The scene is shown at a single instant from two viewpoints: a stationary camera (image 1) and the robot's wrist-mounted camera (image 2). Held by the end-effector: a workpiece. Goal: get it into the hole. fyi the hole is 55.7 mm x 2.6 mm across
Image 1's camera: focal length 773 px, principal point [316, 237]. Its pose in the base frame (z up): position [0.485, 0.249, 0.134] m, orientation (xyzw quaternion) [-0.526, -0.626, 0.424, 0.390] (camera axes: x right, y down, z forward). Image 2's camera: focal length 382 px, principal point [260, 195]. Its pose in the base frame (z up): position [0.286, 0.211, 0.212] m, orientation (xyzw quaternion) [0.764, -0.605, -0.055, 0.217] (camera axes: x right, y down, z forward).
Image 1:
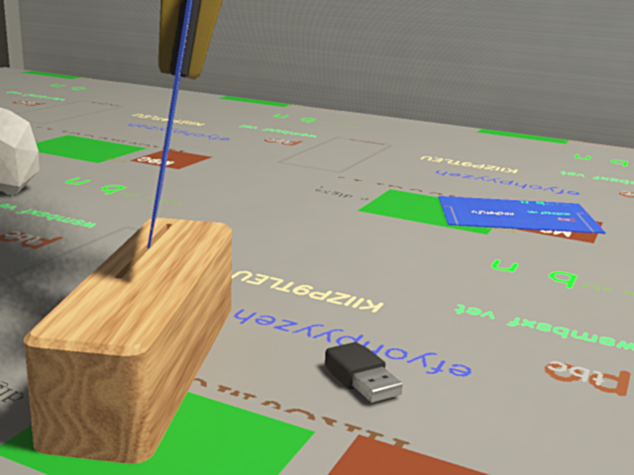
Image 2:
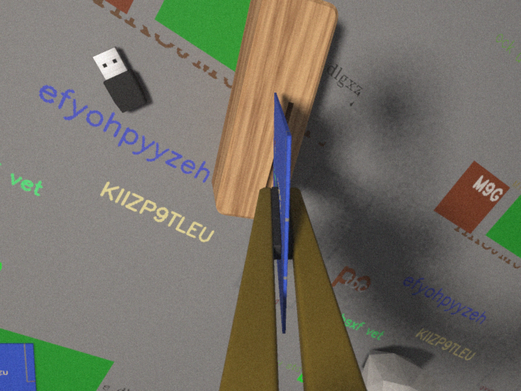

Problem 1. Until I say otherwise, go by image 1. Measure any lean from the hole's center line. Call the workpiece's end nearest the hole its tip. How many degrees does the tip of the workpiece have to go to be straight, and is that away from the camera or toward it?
4°, toward the camera
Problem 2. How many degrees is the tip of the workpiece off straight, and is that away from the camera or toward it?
4°, away from the camera
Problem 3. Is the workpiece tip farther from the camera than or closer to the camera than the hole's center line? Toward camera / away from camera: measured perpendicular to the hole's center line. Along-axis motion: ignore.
Closer
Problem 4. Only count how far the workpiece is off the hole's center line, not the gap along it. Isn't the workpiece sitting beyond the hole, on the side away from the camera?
No
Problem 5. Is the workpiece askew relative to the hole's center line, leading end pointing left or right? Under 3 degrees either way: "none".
Left
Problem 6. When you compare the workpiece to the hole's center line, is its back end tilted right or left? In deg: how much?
10 degrees right
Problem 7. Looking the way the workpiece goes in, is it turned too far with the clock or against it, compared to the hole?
Against it
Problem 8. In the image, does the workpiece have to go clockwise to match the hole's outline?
Yes.
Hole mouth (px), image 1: [146, 248]
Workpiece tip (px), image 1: [154, 217]
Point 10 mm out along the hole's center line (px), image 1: [145, 221]
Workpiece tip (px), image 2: [274, 153]
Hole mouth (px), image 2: [276, 158]
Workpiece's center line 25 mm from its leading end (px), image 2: [276, 170]
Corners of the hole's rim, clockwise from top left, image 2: [288, 101], [293, 103], [264, 208], [259, 207]
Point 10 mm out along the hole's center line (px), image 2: [280, 164]
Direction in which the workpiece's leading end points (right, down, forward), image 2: [0.00, -0.36, 0.93]
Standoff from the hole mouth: 13.8 mm
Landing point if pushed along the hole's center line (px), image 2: [268, 145]
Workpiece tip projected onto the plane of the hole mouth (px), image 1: [156, 255]
